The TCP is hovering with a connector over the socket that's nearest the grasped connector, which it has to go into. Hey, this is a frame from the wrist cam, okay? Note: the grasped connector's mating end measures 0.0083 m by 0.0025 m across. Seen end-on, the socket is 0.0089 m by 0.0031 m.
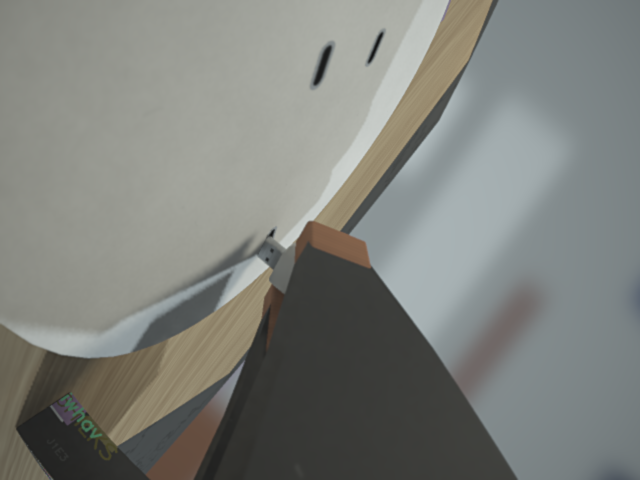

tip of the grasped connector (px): (263, 246)
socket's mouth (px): (269, 238)
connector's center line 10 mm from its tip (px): (289, 268)
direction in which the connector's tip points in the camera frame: [-0.78, -0.60, 0.18]
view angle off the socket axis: 74°
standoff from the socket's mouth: 0 mm
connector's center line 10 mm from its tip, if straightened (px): (289, 268)
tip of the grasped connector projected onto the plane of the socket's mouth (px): (262, 246)
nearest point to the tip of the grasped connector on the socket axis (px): (270, 239)

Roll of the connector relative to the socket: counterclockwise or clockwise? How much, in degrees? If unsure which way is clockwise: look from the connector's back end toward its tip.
20° clockwise

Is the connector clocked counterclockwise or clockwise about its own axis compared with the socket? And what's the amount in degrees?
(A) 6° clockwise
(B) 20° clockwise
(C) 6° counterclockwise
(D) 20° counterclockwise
B
